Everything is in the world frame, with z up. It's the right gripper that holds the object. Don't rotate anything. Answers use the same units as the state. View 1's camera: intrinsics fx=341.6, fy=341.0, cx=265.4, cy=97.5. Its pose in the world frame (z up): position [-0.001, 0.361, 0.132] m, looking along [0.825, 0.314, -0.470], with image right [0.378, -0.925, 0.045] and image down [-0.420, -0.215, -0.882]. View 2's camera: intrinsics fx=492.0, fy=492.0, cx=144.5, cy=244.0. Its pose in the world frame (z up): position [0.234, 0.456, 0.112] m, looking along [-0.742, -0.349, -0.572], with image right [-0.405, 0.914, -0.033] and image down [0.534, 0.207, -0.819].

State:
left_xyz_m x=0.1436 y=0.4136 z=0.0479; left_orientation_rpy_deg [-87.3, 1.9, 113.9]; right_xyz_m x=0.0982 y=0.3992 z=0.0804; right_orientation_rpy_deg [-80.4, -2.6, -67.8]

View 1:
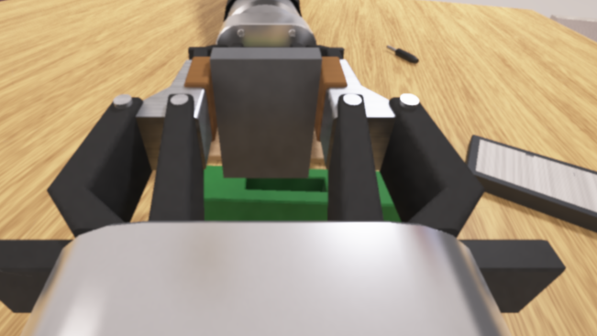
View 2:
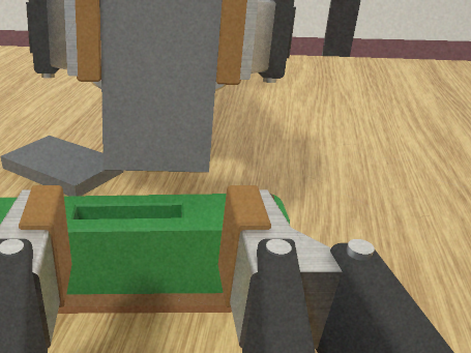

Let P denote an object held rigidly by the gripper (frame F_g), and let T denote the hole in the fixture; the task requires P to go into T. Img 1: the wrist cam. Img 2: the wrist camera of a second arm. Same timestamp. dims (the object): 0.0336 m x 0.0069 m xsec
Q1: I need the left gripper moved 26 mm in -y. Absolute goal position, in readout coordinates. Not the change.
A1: x=0.1436 y=0.3876 z=0.0479
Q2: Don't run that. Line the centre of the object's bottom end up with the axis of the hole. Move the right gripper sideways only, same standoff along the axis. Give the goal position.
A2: x=0.1081 y=0.3931 z=0.0804
